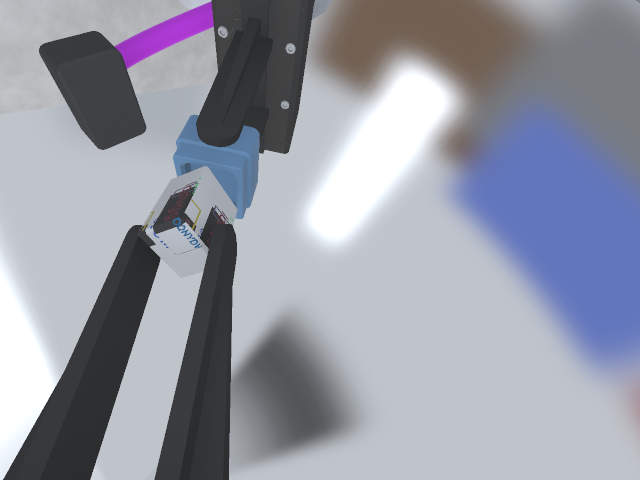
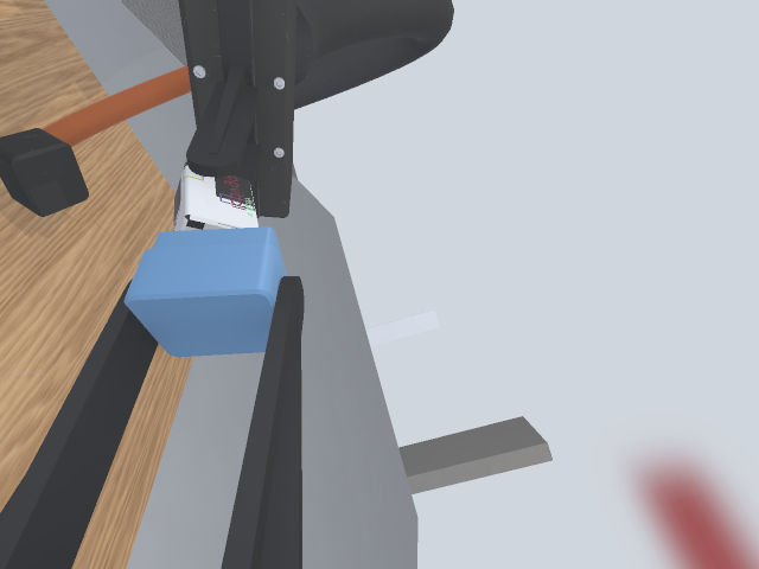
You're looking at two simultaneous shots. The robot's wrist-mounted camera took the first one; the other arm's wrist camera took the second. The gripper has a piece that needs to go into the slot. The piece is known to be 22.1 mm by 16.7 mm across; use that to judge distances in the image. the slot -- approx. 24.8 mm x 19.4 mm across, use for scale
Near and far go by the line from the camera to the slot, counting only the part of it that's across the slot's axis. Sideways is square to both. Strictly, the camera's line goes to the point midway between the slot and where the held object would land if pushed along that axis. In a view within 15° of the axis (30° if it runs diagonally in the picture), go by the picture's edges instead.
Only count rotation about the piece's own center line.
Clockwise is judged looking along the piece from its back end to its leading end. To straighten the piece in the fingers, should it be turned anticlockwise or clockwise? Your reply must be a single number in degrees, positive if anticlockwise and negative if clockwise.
-21
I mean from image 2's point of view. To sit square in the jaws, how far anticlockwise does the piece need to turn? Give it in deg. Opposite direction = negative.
21
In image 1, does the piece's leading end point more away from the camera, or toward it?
away
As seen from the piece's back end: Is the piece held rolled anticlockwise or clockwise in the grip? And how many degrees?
anticlockwise, 21 degrees
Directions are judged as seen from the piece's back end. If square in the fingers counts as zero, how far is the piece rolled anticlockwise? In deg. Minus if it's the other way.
21
